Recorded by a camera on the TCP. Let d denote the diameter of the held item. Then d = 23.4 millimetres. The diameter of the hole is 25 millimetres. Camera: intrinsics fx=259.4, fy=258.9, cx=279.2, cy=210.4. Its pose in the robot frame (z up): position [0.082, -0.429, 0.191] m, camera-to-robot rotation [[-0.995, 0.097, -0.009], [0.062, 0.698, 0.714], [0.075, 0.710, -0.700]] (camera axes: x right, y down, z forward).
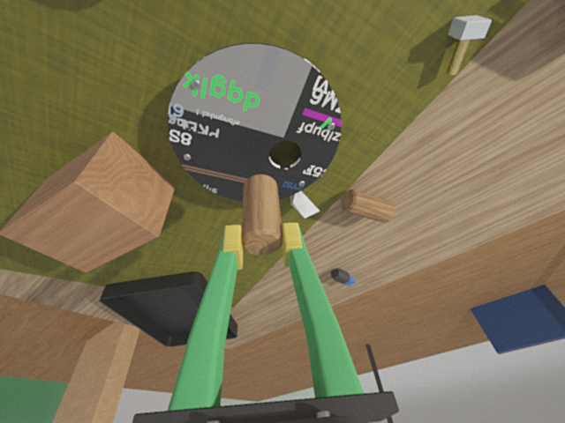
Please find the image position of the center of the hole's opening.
(285, 155)
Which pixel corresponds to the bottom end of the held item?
(260, 186)
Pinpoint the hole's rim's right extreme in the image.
(301, 153)
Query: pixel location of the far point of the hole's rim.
(286, 168)
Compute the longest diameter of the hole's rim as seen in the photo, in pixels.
32
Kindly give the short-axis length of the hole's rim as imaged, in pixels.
27
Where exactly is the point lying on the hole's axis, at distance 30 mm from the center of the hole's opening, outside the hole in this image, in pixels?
(289, 179)
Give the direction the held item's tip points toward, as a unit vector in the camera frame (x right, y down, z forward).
[-0.08, -0.71, 0.70]
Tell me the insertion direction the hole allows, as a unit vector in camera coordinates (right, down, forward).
[-0.08, -0.71, 0.70]
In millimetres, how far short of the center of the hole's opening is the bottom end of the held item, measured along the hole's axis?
30.9 mm
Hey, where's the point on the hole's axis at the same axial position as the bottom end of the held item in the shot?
(289, 180)
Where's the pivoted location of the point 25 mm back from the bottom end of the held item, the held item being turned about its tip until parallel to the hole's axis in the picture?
(261, 212)
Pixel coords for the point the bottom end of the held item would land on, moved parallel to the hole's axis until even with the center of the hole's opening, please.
(259, 160)
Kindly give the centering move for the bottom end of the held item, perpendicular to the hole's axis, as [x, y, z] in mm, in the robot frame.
[-20.4, -3.0, 0.0]
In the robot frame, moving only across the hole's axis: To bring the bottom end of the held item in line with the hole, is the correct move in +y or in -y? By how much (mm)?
3.0 mm -y
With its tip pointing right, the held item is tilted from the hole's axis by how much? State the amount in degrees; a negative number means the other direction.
0
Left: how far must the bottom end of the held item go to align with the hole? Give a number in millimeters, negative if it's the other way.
-20.4
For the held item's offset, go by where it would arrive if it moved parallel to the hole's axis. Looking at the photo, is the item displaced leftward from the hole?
Yes
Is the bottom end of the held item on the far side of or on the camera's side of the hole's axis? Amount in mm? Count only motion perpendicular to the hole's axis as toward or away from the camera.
3.0 mm to the far side
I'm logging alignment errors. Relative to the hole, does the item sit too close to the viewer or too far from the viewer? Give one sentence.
It sits too far from the viewer.
